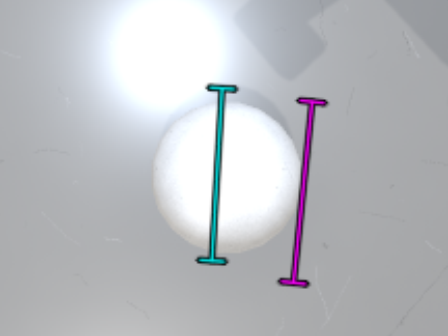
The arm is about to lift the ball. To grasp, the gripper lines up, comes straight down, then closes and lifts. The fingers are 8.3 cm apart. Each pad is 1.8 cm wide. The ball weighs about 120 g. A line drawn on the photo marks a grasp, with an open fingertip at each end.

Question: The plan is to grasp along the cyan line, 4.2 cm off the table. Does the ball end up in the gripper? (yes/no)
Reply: yes
